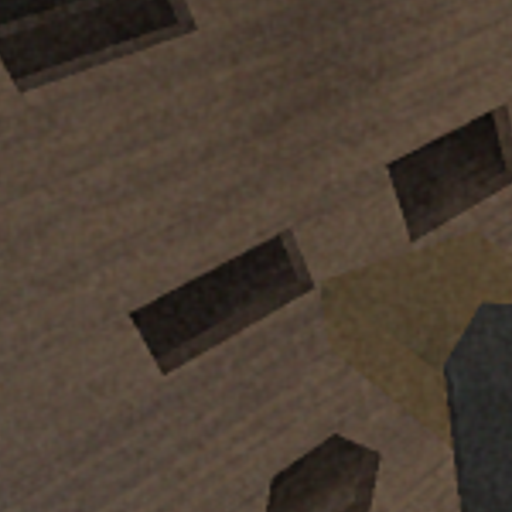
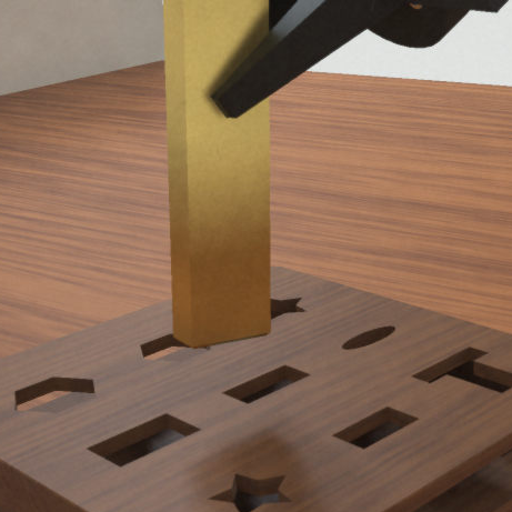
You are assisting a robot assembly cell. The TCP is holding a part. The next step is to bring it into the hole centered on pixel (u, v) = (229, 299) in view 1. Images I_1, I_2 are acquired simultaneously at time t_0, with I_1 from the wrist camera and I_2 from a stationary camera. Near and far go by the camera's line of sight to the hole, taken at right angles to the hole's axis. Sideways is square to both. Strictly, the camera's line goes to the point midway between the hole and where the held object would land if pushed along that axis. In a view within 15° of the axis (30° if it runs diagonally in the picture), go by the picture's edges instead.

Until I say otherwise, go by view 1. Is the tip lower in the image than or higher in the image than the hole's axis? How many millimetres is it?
higher, 13.5 mm
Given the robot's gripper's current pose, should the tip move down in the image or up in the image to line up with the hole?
down
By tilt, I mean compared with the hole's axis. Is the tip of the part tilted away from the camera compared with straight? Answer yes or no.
yes
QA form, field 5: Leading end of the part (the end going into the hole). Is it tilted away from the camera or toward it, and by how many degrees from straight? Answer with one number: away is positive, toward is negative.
2°
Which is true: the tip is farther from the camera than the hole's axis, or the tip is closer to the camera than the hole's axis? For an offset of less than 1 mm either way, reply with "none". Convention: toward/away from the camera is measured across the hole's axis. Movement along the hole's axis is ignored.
farther
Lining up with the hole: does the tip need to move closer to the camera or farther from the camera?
closer
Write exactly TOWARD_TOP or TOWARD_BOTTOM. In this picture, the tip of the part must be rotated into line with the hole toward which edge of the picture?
TOWARD_BOTTOM
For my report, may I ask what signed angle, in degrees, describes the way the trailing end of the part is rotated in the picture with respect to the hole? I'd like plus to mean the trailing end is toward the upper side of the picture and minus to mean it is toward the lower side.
-6°
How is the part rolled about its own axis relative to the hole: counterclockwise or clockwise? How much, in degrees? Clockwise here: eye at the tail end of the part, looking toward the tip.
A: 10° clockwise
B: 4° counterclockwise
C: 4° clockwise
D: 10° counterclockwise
A
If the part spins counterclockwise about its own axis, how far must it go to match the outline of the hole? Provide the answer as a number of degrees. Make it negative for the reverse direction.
10
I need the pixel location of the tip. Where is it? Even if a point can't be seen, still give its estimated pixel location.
(400, 284)
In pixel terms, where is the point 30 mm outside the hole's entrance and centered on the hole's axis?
(357, 373)
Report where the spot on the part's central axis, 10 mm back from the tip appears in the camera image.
(439, 312)
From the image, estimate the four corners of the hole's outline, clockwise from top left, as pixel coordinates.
(128, 313), (290, 227), (315, 287), (163, 376)
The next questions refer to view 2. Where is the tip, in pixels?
(222, 338)
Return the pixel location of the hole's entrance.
(267, 383)
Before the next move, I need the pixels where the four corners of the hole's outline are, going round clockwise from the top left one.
(221, 392), (284, 364), (311, 374), (247, 403)
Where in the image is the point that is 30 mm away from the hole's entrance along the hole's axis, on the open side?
(259, 287)
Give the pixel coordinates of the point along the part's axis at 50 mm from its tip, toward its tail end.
(219, 157)
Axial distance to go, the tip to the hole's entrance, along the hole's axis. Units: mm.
19.9 mm
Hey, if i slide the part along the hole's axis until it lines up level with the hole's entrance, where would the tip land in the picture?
(228, 402)
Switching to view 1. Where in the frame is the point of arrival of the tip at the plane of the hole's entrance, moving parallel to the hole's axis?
(318, 243)
